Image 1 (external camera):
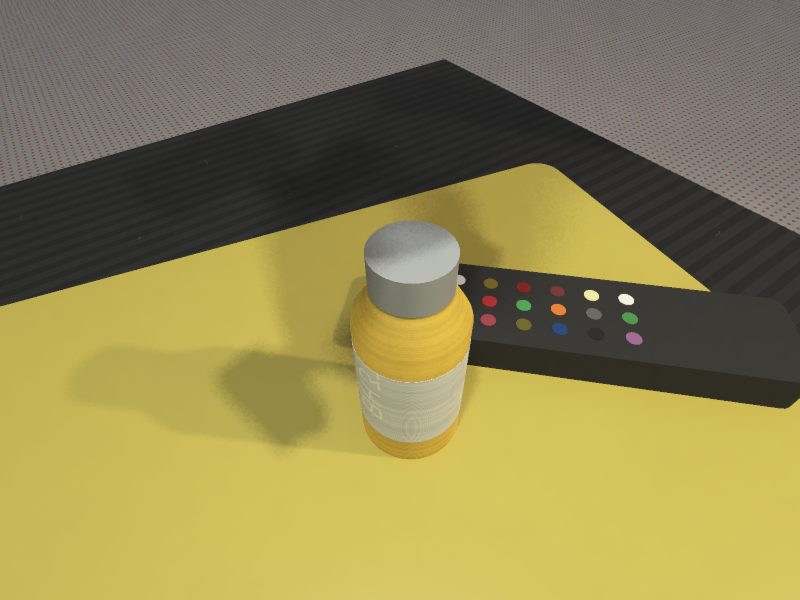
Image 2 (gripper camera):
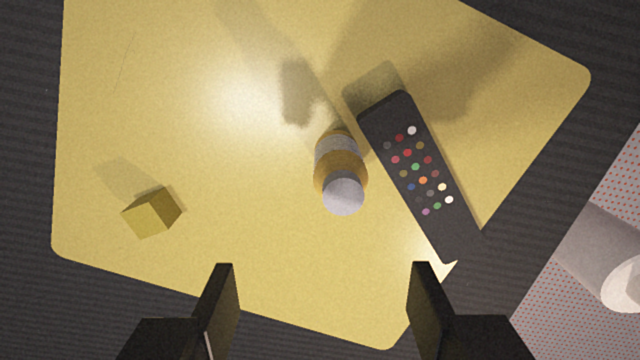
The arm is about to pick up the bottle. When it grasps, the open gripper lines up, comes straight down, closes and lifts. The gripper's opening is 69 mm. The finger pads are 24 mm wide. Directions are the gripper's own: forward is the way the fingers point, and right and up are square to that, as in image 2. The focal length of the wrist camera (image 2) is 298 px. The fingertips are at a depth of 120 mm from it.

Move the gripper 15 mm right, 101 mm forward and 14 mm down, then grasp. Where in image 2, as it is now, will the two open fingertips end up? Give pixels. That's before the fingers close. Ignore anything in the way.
(294, 200) and (389, 199)

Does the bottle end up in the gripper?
Yes.

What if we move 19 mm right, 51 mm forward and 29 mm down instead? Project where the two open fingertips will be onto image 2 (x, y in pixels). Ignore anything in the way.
(296, 261) and (411, 260)

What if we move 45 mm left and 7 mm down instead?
(130, 302) and (297, 300)
